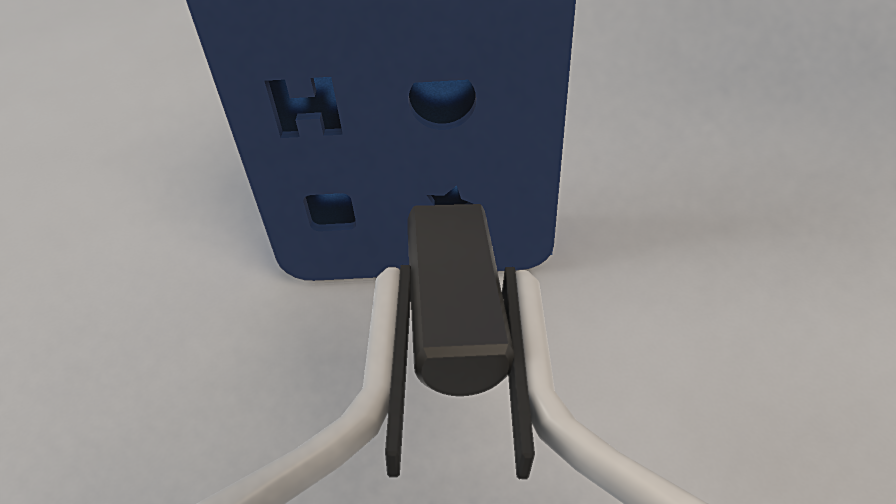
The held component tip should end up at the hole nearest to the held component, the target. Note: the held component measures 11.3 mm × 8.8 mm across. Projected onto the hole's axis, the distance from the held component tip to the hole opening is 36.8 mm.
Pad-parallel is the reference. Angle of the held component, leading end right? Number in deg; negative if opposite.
-5
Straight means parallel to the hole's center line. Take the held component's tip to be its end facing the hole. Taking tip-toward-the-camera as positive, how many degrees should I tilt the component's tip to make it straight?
2 degrees
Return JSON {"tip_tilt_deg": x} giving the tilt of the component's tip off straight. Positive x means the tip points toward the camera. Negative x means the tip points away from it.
{"tip_tilt_deg": -2}
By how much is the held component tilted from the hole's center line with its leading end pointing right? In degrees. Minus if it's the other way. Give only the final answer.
-3
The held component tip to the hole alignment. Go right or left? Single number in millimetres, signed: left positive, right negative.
0
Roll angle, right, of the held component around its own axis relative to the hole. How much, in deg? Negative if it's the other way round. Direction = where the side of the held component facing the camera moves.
5
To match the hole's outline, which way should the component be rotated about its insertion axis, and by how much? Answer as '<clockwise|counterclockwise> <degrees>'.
counterclockwise 5
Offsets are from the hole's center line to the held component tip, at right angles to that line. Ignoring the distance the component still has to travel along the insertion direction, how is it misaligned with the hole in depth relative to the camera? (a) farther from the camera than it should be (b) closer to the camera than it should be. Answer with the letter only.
b
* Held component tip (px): (446, 219)
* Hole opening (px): (442, 100)
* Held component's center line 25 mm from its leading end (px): (463, 357)
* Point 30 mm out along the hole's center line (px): (444, 199)
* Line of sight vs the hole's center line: 29°
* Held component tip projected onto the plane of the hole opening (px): (443, 92)
